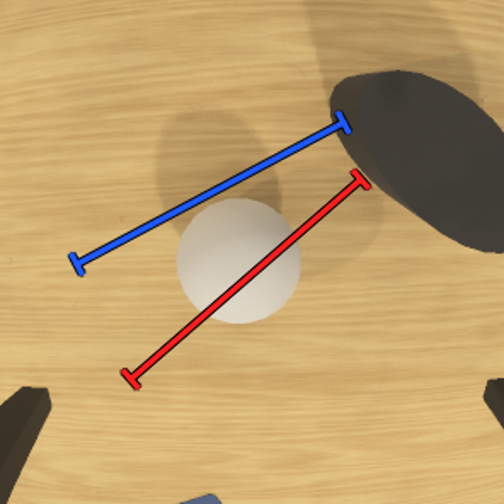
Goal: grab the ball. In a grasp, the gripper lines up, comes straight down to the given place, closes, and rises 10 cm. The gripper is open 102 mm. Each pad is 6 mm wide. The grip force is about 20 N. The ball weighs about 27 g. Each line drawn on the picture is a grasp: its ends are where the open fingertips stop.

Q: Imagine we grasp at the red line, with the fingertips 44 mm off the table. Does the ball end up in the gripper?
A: No
